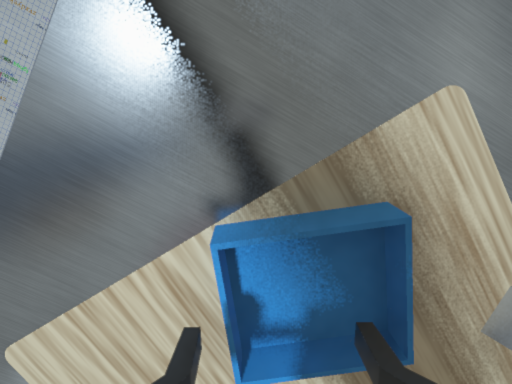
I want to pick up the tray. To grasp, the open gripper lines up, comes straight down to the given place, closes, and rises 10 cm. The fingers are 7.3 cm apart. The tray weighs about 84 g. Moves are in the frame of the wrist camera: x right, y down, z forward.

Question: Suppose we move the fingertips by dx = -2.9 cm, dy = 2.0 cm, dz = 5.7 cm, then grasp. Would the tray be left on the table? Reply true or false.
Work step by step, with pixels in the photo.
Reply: Open fingertips: [171, 326] and [282, 323]
Their height above the table: 2.9 cm
Way in: clear.
The fingers overlap it by 0.4 cm from their tips.
Width at the pads: 0.5 cm
Once gripped, the pads press on it head-on.
Weight: about 84 g
Center of mass: [311, 289], 6.0 cm horizontally from the middle of where it's gripped
The pads can hold that.
Answer: false

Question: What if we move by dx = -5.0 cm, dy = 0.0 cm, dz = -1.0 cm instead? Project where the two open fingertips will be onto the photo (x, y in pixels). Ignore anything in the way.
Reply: [84, 348] and [250, 343]

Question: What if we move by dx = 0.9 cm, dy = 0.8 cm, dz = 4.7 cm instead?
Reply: [228, 314] and [344, 311]

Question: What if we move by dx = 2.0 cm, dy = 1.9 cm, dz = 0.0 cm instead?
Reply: [244, 378] and [397, 373]

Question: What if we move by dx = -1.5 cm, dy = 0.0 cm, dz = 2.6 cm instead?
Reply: [182, 315] and [313, 311]

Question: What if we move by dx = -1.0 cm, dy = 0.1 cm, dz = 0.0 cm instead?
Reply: [179, 340] and [333, 336]

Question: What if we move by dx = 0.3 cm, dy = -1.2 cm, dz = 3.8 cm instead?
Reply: [217, 287] and [340, 284]

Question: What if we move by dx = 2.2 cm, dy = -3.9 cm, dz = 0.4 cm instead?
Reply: [249, 252] and [397, 249]

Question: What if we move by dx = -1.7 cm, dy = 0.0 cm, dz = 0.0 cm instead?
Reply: [166, 337] and [320, 333]
